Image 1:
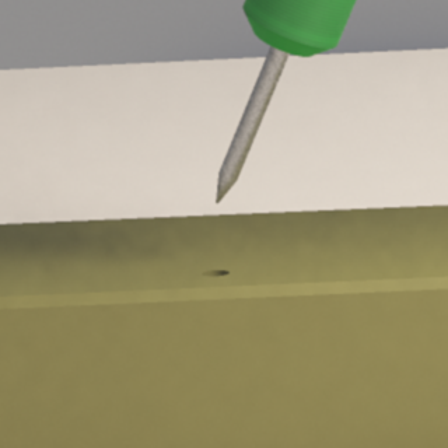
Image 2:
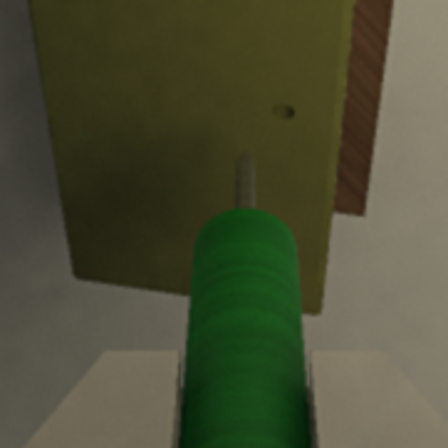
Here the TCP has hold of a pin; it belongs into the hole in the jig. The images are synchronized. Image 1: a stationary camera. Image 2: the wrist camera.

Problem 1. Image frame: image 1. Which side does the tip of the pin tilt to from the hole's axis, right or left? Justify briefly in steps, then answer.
Tip at [217, 203]
20 mm back along its center line: [287, 32]
If it were straight, that would be at [207, 13]
The difference has a component of 78.6 px right
At about 9.76 px/mm, that's 78.6 / 9.76 = 8.1 mm
Its rear end leans asin(8.1 / 20) = 24° that way, so its tip points left
Answer: left
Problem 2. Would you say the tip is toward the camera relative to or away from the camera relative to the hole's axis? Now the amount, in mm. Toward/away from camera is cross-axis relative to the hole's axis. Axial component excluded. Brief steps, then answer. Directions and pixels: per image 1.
Image 1: tip at [217, 203], hole at [215, 273]
Image 2: tip at [245, 150], hole at [283, 111]
Let g be the gap along the axis, d the offset away from image 1's camera, and s the offset to the right in image 1
s ≈ 0.5 mm
In image 1 it looks 7.4 mm out along the axis: 0.97 g + 0.23 d = 7.4
In image 2 it looks -3.8 mm across the axis (right is positive): -0.99 d - 0.11 s = -3.8
Solving: g = 6.7 mm, d = 3.8 mm
Answer: away, 3.8 mm
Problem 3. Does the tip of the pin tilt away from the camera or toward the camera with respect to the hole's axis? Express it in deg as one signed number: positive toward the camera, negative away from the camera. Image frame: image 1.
-10
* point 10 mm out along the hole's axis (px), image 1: [211, 178]
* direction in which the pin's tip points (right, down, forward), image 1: [-0.39, 0.87, 0.29]
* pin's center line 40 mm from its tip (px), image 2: [245, 391]
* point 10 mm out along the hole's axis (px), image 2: [272, 179]
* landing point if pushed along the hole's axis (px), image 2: [253, 105]
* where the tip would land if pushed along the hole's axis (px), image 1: [220, 265]
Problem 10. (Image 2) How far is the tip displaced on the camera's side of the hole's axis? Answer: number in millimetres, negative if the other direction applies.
0.0
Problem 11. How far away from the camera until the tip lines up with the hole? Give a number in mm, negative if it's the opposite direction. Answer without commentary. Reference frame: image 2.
0.0
